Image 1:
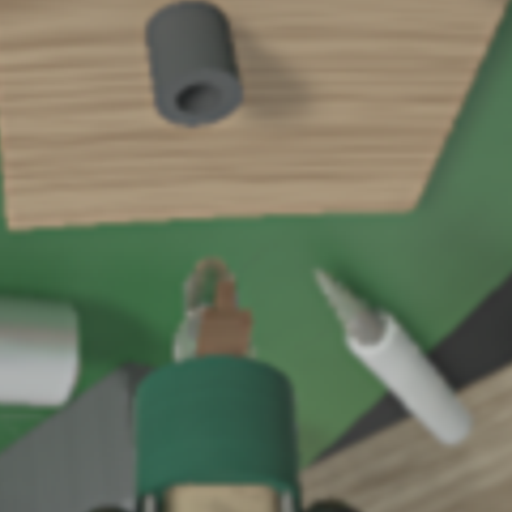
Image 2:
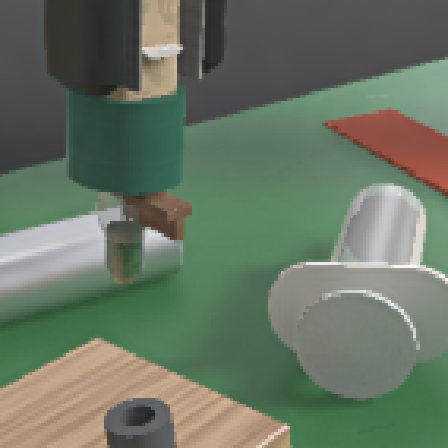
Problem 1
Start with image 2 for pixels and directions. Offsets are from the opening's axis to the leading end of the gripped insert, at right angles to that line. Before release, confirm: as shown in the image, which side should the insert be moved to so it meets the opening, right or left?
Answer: Left
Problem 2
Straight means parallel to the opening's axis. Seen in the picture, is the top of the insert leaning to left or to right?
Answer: right
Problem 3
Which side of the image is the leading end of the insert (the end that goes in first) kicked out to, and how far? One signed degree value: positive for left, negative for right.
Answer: 8.9°
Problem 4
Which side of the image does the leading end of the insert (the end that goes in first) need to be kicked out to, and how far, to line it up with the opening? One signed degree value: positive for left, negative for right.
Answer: -8.9°
